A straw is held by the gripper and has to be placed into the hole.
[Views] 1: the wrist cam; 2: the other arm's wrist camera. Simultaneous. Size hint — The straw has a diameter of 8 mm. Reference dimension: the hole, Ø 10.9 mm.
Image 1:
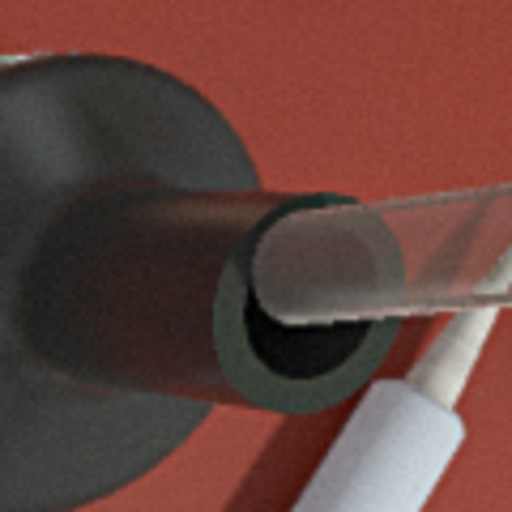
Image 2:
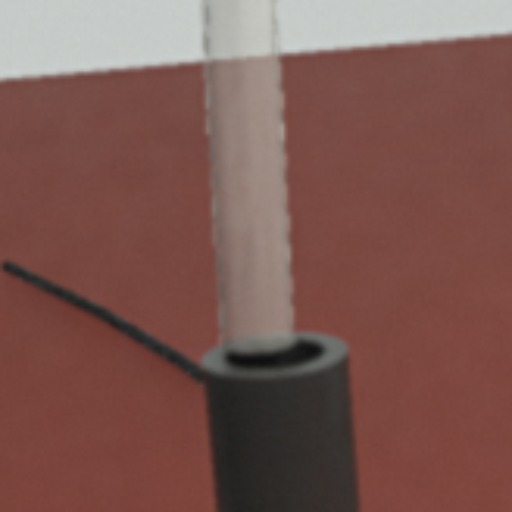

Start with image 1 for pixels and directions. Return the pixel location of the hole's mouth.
(313, 301)
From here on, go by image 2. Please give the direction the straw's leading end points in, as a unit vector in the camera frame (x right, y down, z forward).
[0.04, 0.99, 0.15]
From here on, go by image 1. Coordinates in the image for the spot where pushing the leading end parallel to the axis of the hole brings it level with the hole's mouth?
(297, 266)
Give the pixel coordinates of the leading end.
(301, 267)
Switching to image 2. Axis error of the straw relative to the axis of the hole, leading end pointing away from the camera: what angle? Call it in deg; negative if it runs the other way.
-5
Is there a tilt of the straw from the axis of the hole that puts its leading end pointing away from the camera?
No
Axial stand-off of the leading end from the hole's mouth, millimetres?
0.5 mm
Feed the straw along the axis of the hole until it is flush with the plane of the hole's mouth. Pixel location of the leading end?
(257, 349)
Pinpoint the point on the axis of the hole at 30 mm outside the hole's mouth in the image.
(250, 75)
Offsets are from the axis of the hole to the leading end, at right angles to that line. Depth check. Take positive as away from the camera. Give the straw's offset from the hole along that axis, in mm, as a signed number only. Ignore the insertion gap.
+2.4
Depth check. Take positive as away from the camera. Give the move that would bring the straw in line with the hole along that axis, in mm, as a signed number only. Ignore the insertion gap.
-2.4
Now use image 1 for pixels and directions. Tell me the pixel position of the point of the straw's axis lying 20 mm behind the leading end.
(465, 248)
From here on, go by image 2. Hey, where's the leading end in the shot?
(257, 344)
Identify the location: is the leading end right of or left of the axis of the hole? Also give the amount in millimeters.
Left, 1.8 mm
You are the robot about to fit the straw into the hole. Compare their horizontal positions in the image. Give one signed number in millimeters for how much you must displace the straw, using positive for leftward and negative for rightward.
-1.8 mm
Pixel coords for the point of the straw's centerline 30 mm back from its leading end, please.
(242, 64)
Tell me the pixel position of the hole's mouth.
(275, 354)
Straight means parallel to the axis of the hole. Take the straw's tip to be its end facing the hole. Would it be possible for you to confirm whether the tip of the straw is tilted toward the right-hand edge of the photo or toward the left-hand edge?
It is tilted toward the left-hand edge.
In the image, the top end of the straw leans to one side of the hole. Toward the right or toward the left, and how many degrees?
Toward the right, 2°
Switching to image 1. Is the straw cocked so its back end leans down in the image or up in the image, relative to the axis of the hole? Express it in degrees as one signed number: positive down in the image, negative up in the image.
-5
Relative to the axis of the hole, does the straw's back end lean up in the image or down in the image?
Up
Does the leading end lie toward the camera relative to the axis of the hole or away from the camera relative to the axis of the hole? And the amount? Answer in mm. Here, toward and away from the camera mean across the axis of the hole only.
Toward, 1.8 mm
